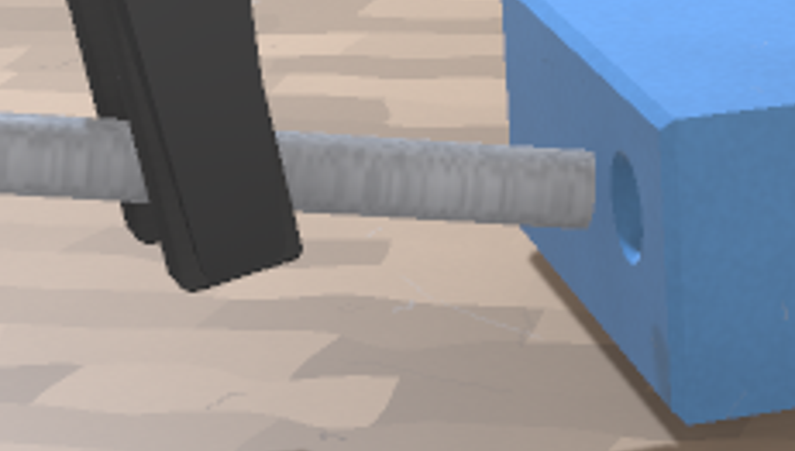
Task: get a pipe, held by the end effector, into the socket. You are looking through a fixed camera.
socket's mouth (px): [626, 207]
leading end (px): [588, 190]
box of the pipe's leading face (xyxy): [581, 151, 596, 229]
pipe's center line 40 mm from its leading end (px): [58, 156]
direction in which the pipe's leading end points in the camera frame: [0.97, 0.07, 0.24]
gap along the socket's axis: 2.1 mm
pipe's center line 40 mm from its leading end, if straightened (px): [62, 260]
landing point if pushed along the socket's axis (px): [615, 186]
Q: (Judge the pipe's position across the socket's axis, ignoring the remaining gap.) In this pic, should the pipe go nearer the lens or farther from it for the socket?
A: Nearer
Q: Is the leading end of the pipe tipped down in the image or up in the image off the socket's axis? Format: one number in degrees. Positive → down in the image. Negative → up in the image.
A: 11
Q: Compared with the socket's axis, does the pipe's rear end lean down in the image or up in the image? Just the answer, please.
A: up
